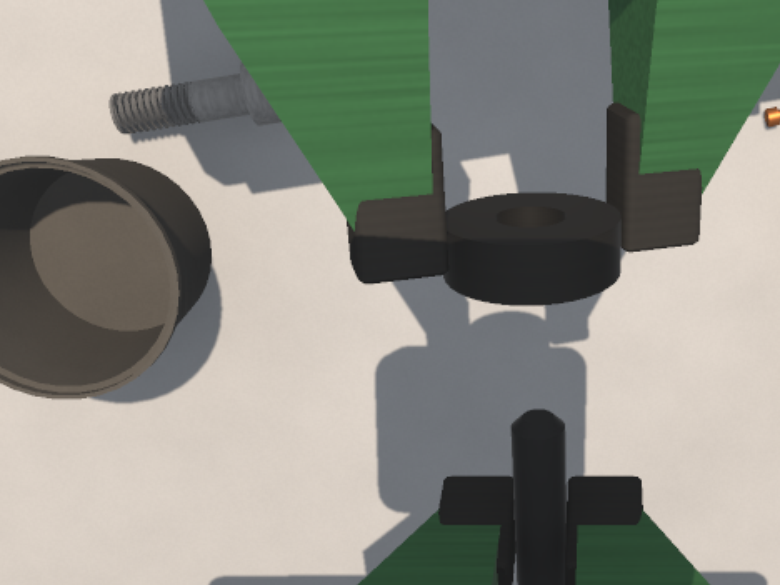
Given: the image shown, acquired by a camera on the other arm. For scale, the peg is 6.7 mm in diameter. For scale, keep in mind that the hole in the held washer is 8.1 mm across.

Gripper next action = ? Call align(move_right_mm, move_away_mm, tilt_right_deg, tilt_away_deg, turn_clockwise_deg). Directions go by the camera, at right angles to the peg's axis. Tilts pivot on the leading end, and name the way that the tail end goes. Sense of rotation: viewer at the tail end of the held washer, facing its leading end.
align(0.1, -0.4, 0, 0, 0)
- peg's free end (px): (537, 416)
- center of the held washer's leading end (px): (532, 274)
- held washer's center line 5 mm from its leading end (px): (531, 232)
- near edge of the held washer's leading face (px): (533, 306)
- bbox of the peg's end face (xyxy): [521, 409, 553, 423]
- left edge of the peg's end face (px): (521, 416)
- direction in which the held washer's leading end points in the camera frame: [0.00, 0.91, 0.41]
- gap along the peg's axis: 18.2 mm
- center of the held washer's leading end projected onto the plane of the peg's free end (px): (536, 414)
